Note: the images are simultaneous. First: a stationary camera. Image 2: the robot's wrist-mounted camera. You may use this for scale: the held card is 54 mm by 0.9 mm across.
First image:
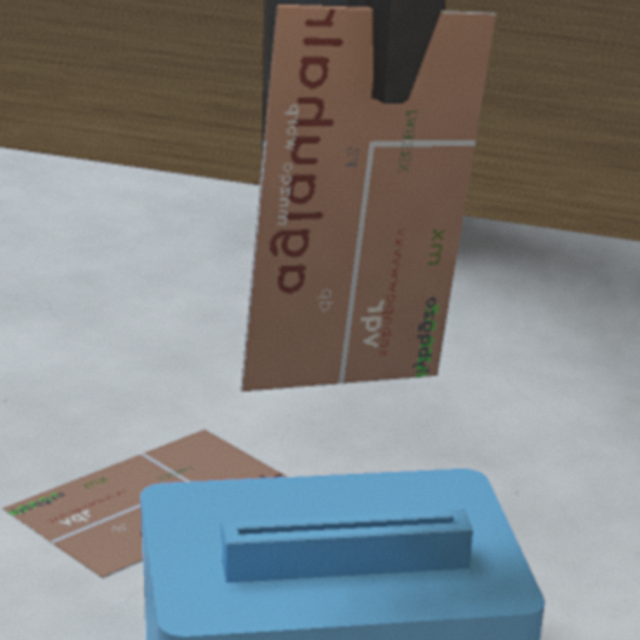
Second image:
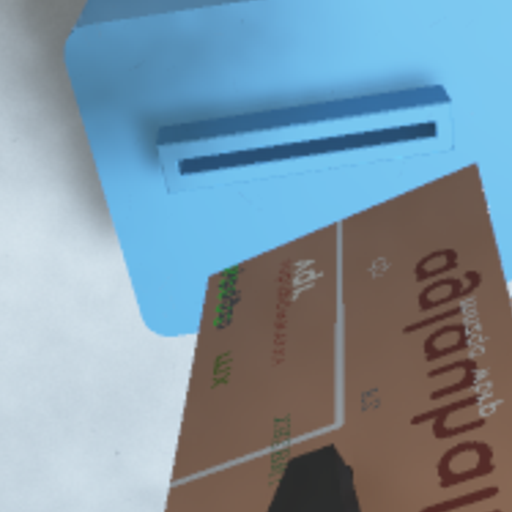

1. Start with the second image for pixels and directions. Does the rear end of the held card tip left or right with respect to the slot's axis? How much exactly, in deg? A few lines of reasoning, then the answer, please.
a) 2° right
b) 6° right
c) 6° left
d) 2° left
Leading end at (337, 222)
50 mm back along its center line: (337, 394)
If it were straight, that would be at (369, 369)
The difference has a component of 35.6 px left
At about 7.01 px/mm, that's 35.6 / 7.01 = 5.1 mm
Its rear end leans asin(5.1 / 50) = 6° that way, so its leading end points right
=> c
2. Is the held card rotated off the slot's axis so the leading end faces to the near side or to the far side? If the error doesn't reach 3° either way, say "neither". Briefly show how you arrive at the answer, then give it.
Leading end at (337, 222)
50 mm back along its center line: (337, 394)
If it were straight, that would be at (369, 369)
The difference has a component of 20.0 px to the far side
At about 5.88 px/mm, that's 20.0 / 5.88 = 3.4 mm
Its rear end leans asin(3.4 / 50) = 4° that way, so its leading end points to the near side
=> Near side
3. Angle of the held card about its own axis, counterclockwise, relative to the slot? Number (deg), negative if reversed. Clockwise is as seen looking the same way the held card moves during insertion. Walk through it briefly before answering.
Across its leading end, its midline runs from (216, 274) to (469, 166)
Matched to the slot, that would run from (200, 237) to (478, 207)
So it's rolled about 18° counterclockwise
=> 18
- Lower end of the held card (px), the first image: (341, 383)
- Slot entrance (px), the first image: (347, 525)
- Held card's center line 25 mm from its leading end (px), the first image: (354, 283)
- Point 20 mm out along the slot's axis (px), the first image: (350, 456)
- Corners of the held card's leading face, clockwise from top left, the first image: (245, 390), (431, 375), (433, 377), (247, 392)
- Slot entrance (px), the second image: (307, 148)
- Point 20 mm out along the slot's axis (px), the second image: (314, 183)
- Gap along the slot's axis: 40.0 mm
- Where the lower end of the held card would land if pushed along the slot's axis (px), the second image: (321, 146)
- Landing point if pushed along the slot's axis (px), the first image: (336, 525)
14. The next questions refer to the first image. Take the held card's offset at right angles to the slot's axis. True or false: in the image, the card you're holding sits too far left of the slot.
True
